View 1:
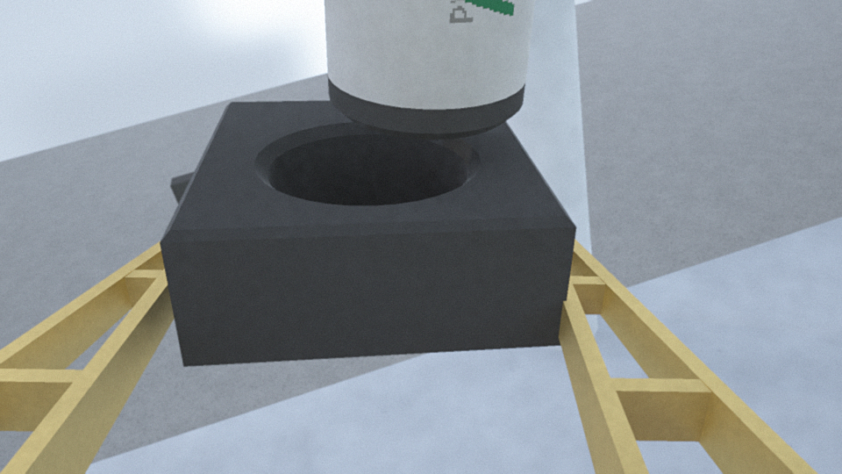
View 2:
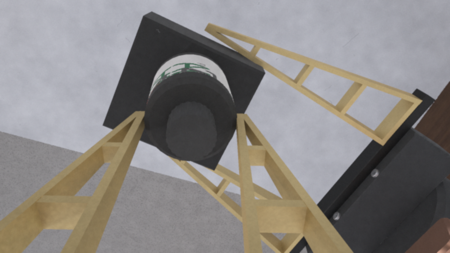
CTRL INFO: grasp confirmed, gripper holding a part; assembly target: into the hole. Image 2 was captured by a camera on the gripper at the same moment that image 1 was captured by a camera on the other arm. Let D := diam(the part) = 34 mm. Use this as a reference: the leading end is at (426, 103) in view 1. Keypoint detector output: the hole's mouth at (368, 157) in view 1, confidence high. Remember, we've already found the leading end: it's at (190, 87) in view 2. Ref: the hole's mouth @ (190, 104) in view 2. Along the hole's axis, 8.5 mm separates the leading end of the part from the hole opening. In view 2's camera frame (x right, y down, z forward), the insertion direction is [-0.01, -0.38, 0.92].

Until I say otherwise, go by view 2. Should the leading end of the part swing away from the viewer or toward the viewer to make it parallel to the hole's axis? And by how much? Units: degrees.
Away, 1°

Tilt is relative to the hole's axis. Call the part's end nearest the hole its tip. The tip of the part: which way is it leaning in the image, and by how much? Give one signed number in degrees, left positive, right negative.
5°

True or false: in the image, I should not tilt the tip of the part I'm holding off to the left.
True

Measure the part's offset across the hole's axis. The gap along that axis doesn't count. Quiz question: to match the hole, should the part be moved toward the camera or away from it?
Away from it

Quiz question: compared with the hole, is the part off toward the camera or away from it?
Toward it
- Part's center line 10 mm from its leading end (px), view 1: (427, 47)
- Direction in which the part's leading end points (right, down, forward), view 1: [-0.03, 0.84, 0.55]
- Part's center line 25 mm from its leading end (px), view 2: (191, 107)
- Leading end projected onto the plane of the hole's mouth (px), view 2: (191, 82)
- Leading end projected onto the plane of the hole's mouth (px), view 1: (425, 148)
